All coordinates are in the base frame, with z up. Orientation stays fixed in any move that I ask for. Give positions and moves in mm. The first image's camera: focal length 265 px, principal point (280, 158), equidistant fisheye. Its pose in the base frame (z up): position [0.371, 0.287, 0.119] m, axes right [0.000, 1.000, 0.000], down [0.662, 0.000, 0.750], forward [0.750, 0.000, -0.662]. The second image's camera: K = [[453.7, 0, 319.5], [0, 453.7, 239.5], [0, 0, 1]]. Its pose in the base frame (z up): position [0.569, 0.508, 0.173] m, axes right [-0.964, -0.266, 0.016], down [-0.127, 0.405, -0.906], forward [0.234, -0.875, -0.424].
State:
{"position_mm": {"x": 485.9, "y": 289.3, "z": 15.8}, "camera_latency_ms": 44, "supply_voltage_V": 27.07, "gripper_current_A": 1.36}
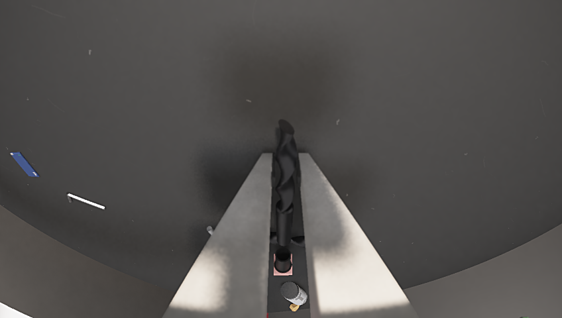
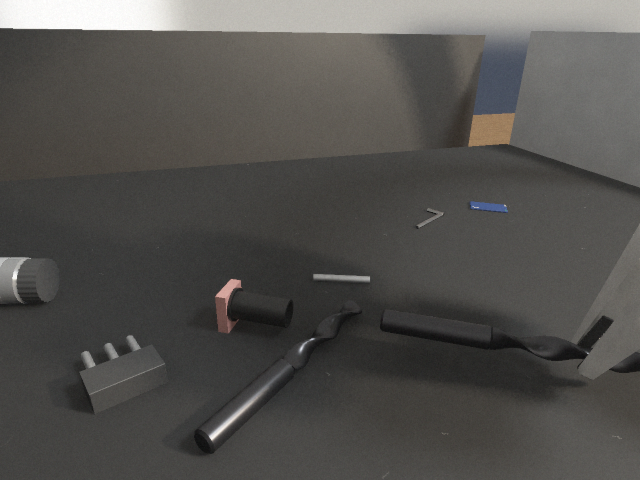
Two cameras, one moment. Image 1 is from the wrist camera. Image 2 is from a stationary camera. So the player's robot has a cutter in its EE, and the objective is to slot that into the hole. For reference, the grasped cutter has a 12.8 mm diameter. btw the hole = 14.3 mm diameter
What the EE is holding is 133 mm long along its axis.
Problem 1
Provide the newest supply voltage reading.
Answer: 27.07 V
